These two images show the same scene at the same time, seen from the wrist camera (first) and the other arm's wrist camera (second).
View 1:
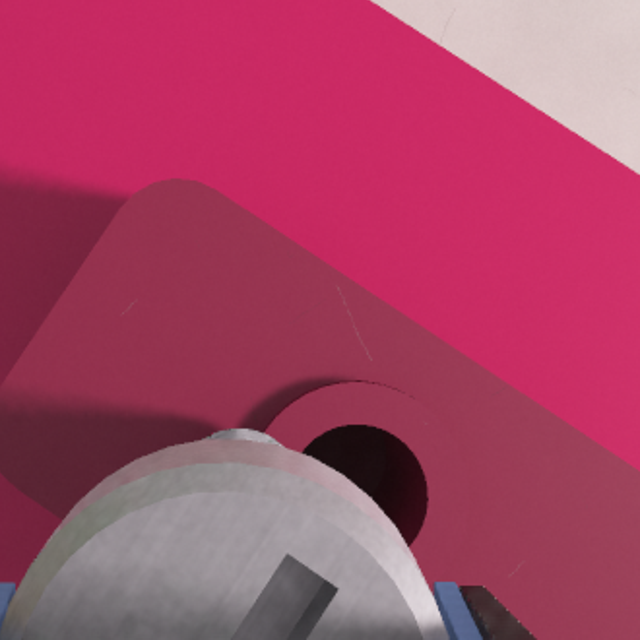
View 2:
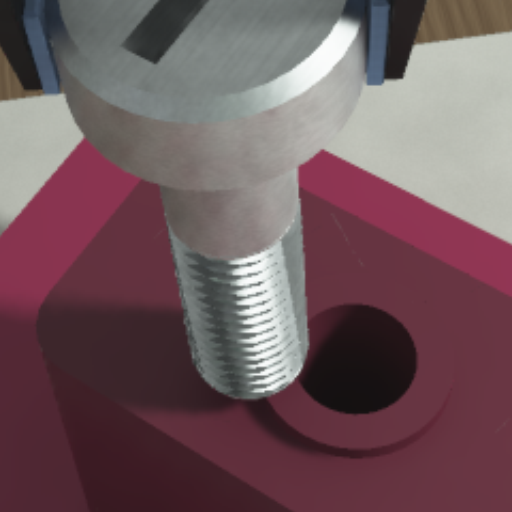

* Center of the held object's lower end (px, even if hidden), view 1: (239, 494)
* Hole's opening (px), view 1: (357, 496)
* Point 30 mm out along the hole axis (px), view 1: (378, 527)
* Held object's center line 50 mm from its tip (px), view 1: (233, 570)
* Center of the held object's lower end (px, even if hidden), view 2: (250, 348)
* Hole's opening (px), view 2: (354, 357)
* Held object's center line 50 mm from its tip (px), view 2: (230, 197)
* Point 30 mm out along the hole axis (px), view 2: (358, 267)
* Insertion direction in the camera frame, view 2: [0.09, 0.57, 0.82]
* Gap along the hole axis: 0.0027 m
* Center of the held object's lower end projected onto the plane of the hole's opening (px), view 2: (250, 356)
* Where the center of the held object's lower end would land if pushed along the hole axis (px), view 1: (238, 492)

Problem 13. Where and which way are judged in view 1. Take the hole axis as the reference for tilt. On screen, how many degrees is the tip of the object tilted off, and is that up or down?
2°, up

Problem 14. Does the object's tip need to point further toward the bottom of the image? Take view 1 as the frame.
Yes

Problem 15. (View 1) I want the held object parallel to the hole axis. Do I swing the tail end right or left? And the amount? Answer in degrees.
Right, 1°

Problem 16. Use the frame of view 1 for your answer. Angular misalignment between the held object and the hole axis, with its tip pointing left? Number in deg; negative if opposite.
-1

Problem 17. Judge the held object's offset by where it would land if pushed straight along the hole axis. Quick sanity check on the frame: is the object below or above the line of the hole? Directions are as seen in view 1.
Above
